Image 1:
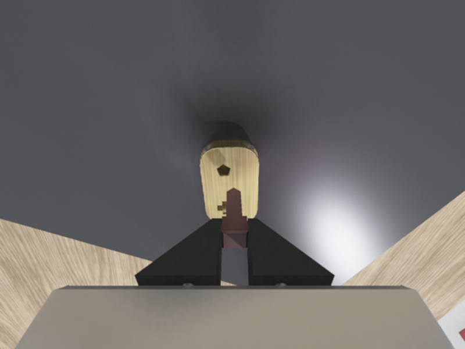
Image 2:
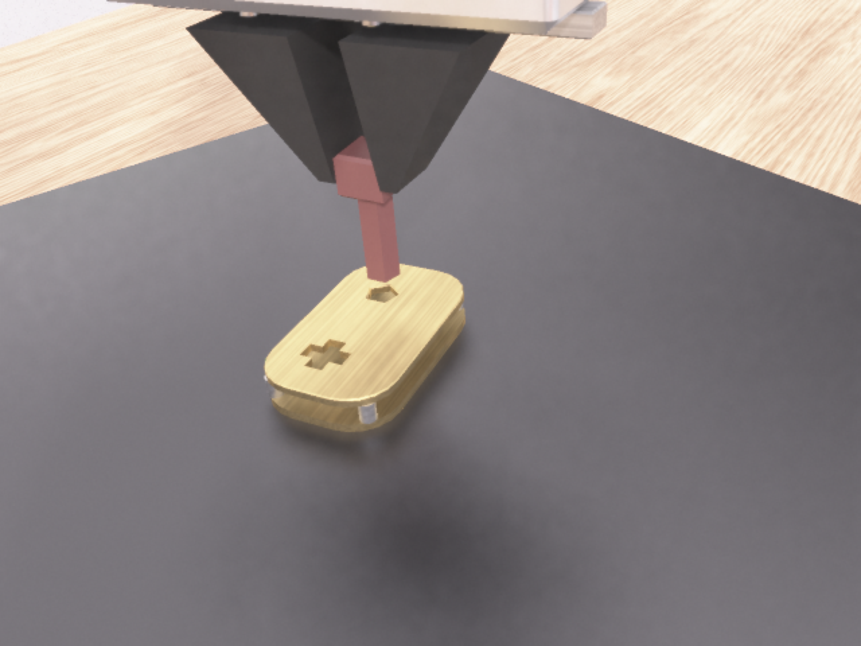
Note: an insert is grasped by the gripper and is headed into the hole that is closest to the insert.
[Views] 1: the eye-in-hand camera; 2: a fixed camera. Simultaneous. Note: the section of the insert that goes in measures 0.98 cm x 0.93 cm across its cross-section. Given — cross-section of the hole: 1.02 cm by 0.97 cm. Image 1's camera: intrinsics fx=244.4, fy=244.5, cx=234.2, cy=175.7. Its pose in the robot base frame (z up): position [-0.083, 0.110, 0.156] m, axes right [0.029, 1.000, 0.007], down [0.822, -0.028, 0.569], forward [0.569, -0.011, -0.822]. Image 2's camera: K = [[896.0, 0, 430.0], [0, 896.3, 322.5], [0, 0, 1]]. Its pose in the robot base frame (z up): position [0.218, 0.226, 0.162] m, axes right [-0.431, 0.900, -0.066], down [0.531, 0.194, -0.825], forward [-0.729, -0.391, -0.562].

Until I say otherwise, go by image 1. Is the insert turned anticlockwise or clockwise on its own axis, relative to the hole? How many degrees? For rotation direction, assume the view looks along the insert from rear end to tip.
2° clockwise

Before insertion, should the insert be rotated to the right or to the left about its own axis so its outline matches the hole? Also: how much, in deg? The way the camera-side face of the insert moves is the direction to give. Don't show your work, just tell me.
2° left

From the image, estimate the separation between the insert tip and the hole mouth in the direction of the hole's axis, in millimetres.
13.8

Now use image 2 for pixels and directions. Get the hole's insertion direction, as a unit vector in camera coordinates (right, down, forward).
[0.07, 0.82, 0.56]

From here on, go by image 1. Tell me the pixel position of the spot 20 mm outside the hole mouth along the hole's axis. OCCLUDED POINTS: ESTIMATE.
[222, 188]

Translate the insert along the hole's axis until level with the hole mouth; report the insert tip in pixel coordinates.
[233, 181]

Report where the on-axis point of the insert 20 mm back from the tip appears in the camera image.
[234, 214]

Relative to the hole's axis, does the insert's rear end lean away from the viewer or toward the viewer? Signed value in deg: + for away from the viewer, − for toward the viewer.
1

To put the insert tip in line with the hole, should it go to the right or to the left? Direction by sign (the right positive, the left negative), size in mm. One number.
-7.4

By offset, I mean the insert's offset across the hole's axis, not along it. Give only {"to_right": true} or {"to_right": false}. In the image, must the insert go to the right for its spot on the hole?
{"to_right": false}

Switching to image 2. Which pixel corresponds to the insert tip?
[383, 273]

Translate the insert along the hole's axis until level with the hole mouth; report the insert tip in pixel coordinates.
[387, 312]

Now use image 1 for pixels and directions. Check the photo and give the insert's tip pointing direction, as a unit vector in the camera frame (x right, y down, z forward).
[-0.02, -0.59, 0.81]

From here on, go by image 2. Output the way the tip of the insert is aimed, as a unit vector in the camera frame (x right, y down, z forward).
[0.07, 0.81, 0.58]

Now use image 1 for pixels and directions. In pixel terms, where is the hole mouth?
[223, 171]

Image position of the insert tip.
[233, 193]

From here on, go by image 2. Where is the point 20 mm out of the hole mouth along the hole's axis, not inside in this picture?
[376, 237]

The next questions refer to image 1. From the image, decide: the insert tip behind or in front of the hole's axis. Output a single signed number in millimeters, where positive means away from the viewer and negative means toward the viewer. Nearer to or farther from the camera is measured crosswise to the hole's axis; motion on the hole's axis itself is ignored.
8.8

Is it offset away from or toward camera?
Away

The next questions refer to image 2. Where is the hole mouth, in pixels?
[382, 293]

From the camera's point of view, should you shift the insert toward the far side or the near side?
The far side

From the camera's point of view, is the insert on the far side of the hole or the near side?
The near side
